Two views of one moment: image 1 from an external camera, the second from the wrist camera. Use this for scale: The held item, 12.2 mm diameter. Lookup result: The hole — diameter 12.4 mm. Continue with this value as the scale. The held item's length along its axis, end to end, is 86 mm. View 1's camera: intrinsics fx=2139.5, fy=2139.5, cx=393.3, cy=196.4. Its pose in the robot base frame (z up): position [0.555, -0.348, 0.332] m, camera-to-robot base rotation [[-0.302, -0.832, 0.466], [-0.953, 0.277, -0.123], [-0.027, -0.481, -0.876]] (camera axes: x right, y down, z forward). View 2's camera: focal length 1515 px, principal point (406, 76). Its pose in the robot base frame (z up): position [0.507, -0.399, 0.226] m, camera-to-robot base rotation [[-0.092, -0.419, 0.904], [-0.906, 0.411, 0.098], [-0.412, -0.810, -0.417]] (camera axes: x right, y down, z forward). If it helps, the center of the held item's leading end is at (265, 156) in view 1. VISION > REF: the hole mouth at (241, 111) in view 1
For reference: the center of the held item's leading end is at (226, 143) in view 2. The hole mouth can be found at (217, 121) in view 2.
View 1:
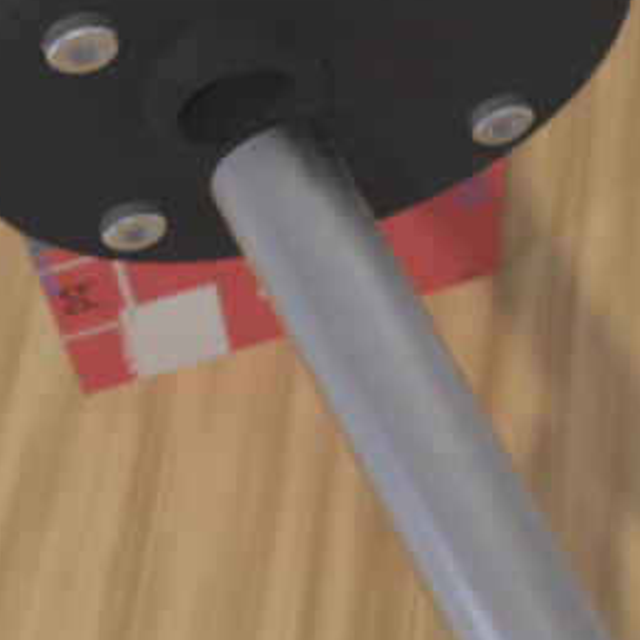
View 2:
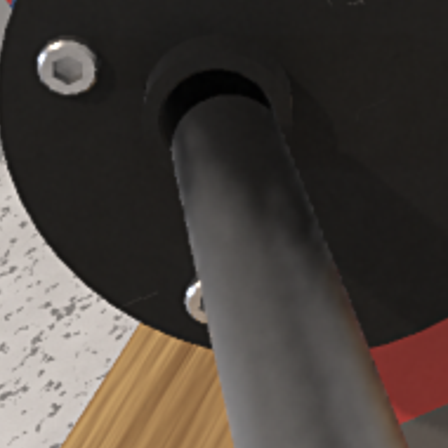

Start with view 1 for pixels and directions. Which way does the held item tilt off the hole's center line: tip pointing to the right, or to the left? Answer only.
Left
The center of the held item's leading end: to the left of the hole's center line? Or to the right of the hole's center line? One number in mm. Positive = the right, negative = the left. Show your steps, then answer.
Tip at (265, 156), hole at (241, 111)
Gap along the axis ≈ 5.0 mm
Pushed straight in, it lands at (250, 112)
Its miss has a component of 8.4 px to the right
Scale that way ≈ 10.59 px/mm
Offset = 8.4 / 10.59 = 0.8 mm
Answer: 0.8
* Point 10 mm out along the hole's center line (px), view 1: (270, 199)
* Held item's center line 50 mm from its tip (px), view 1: (517, 615)
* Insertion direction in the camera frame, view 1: [-0.30, -0.83, 0.47]
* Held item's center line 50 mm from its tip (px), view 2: (299, 380)
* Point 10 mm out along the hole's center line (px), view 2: (215, 163)
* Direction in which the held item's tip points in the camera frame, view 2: [-0.22, -0.34, 0.92]
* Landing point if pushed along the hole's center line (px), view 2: (227, 123)
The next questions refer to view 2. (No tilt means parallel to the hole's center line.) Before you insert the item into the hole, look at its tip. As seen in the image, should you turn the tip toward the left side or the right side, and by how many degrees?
The right side, 7 degrees
